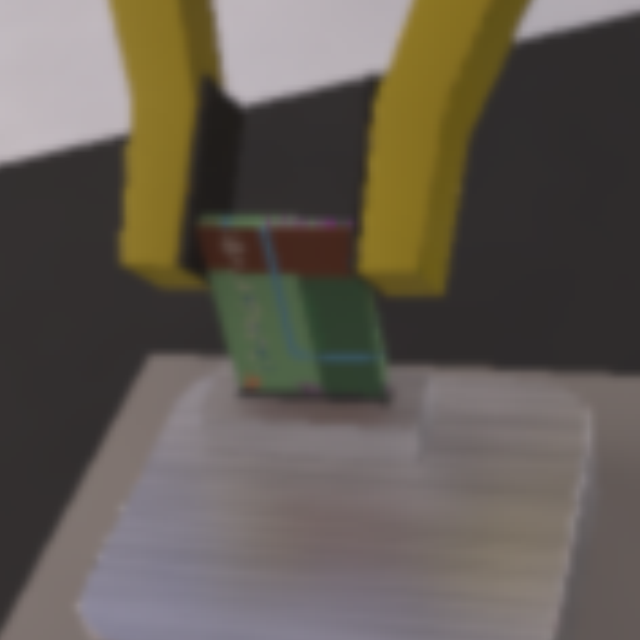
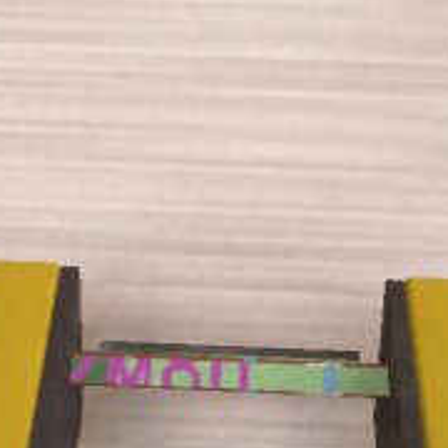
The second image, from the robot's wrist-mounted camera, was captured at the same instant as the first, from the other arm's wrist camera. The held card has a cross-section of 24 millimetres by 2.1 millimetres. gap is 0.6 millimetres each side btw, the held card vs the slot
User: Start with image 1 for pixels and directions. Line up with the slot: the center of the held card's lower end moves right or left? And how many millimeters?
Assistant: Left, 0.1 mm
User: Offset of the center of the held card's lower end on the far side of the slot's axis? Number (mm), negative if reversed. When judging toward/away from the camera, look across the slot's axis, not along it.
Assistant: 0.1
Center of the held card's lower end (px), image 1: (313, 387)
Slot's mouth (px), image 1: (314, 393)
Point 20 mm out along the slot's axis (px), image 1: (291, 293)
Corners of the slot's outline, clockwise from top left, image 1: (241, 382), (395, 390), (390, 405), (235, 397)
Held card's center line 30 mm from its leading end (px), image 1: (278, 233)
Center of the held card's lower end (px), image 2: (229, 367)
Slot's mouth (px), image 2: (229, 365)
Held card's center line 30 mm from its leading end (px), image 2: (229, 374)
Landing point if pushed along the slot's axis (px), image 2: (229, 367)
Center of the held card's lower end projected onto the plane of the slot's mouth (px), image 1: (314, 393)
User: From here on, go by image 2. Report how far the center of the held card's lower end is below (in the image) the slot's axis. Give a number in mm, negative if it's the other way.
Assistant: 0.2
